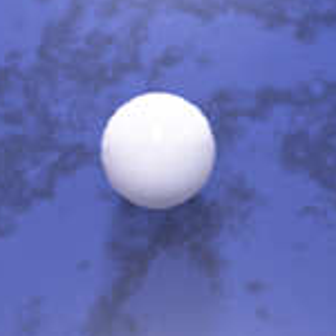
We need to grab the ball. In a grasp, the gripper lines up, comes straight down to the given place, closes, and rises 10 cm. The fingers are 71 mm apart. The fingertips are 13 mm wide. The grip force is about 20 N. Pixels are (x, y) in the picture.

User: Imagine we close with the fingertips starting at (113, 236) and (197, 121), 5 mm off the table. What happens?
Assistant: It's held firmly, and lifts cleanly.
